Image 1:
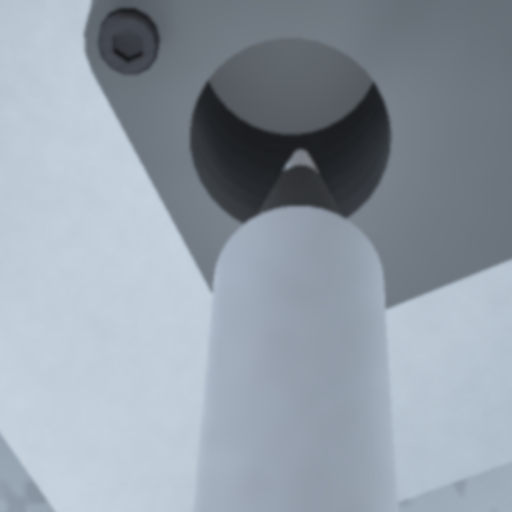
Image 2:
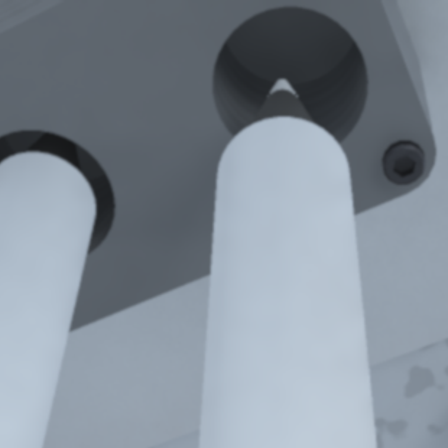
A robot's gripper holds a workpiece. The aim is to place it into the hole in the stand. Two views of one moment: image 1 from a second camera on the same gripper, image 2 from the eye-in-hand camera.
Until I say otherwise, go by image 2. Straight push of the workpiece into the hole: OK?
Yes. It's lined up and straight, so slide it straight in.
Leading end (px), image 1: (300, 157)
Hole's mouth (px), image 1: (290, 141)
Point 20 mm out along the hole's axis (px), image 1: (289, 226)
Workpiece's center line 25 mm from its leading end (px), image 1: (299, 267)
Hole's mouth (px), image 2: (290, 87)
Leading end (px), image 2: (282, 85)
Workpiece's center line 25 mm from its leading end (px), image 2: (283, 167)
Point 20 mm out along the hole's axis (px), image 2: (290, 151)
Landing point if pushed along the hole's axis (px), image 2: (282, 80)
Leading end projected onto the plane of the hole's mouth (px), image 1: (300, 150)
